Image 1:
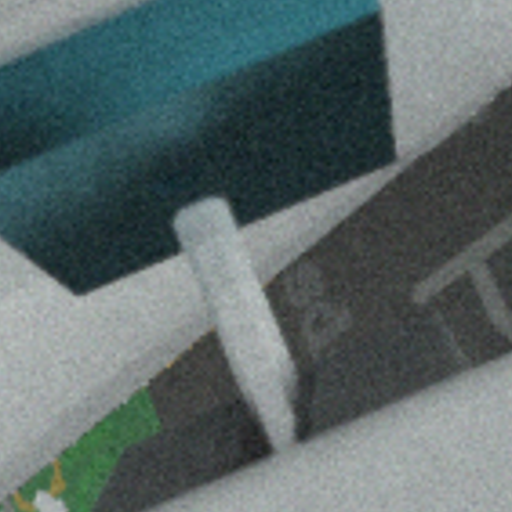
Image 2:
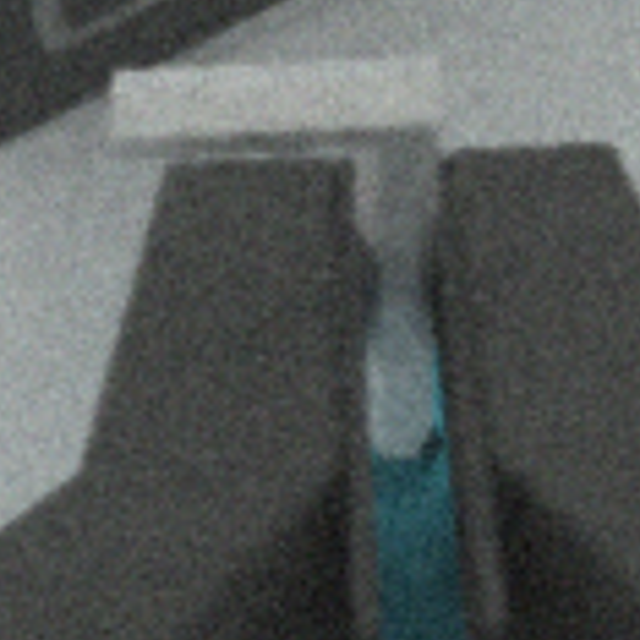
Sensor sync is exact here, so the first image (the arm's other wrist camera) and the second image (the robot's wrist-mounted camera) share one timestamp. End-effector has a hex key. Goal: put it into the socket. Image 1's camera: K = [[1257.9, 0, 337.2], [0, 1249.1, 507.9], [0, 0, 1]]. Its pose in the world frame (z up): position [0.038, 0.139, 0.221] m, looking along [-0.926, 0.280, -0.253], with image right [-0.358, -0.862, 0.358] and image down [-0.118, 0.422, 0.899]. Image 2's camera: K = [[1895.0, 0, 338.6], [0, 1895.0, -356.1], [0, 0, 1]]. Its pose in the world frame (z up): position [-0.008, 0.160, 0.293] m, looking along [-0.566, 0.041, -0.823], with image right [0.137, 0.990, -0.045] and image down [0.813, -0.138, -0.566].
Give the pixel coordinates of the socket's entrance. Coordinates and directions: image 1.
(176, 182)

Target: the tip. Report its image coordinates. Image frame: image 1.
(197, 209)

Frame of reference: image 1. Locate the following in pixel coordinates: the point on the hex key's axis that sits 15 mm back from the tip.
(283, 418)

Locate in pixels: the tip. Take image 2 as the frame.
(398, 428)

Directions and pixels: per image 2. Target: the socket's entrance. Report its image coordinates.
(410, 442)

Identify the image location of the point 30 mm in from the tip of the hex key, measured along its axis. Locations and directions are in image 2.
(396, 159)

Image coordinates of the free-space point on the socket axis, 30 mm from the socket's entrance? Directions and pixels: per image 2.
(410, 181)

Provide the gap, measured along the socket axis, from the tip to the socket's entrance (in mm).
2.4 mm

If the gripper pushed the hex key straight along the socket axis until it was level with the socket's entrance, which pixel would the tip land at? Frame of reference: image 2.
(398, 445)

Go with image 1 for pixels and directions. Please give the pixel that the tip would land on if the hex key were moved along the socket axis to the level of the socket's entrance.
(184, 177)

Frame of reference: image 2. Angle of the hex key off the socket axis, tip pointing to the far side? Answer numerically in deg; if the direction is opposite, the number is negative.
0.0

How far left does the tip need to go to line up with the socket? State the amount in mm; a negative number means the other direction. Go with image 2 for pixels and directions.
-0.7

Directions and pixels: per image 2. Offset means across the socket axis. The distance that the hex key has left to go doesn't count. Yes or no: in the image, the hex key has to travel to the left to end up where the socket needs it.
No

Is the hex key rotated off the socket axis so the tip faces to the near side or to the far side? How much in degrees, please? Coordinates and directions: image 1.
0.0 degrees
